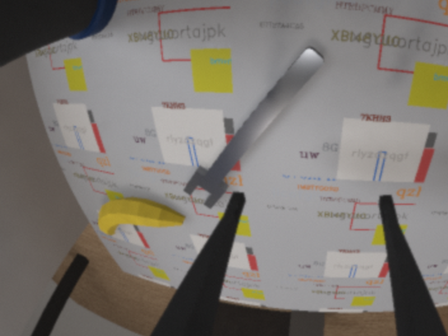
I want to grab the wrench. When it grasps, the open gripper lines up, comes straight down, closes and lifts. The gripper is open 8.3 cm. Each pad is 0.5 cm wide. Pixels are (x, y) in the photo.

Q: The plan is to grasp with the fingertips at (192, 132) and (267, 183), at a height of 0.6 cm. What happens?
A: It's held firmly, and lifts cleanly.
